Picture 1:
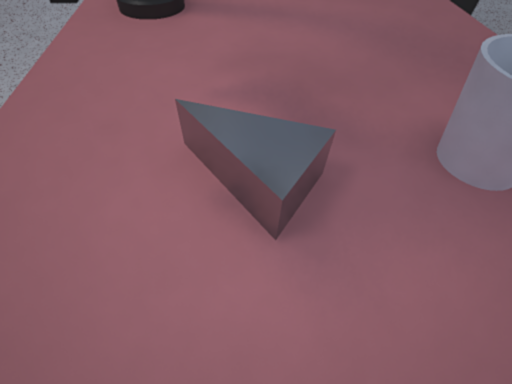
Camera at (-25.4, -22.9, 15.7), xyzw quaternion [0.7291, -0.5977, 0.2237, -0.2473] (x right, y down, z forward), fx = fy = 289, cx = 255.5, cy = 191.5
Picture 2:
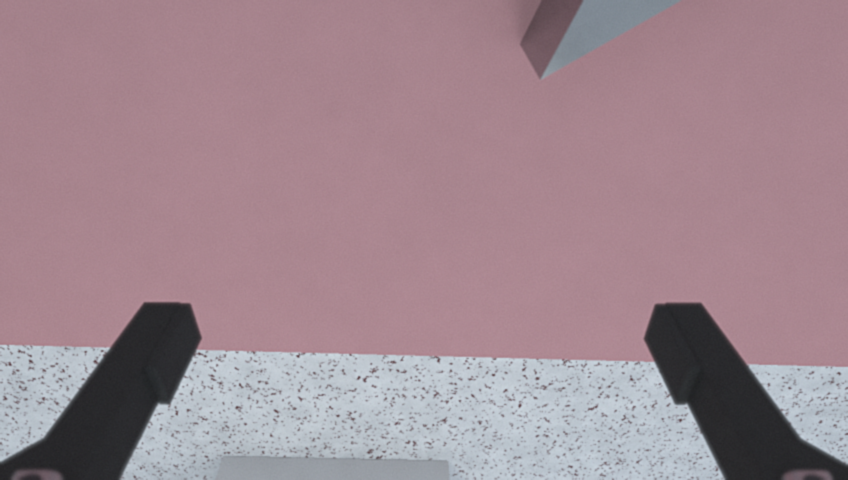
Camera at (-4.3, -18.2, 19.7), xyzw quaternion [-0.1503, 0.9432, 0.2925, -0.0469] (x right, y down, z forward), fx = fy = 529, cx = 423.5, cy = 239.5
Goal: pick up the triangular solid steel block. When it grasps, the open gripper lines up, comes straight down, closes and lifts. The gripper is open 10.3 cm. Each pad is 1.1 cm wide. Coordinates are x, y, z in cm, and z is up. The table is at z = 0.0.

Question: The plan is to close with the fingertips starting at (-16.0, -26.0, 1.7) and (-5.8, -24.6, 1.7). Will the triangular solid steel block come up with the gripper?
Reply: No
